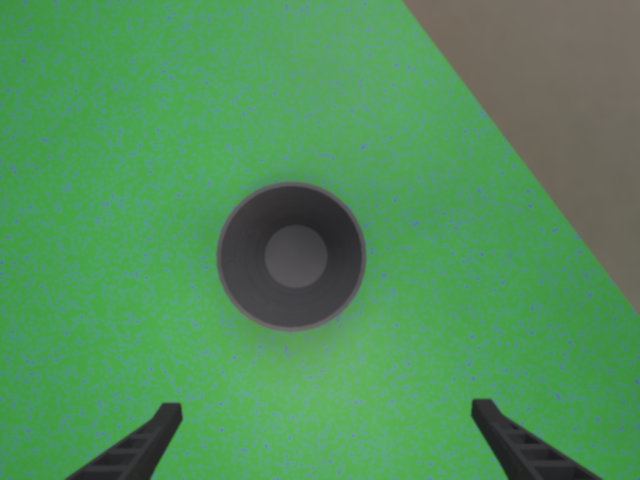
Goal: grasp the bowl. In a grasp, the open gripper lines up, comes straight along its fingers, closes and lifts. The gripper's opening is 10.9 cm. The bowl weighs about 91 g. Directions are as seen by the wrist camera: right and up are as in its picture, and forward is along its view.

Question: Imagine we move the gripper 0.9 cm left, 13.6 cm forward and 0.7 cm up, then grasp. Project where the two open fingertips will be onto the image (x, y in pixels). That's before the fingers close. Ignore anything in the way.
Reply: (242, 312) and (380, 310)

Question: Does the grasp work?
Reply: No.

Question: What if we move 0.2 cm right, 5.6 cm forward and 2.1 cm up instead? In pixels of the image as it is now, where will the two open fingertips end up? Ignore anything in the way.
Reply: (228, 320) and (427, 317)

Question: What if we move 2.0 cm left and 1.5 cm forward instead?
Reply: (150, 392) and (406, 389)

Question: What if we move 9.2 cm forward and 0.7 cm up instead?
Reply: (240, 327) and (406, 325)

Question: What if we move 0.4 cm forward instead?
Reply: (187, 405) and (465, 401)

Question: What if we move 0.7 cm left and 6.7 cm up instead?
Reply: (165, 235) and (453, 230)

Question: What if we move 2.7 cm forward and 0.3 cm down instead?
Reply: (206, 386) and (444, 383)
